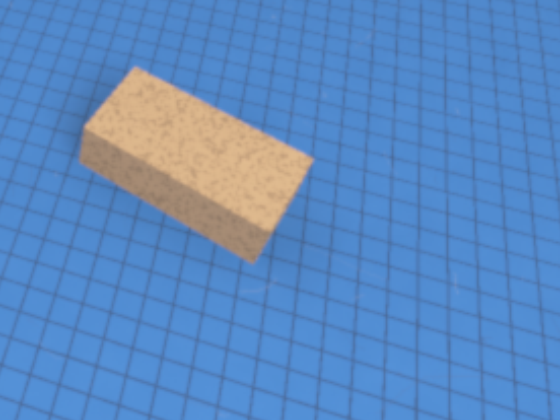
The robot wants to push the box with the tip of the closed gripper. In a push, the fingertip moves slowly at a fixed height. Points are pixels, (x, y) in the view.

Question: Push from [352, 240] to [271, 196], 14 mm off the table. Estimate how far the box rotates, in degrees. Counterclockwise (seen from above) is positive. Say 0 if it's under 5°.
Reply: 0
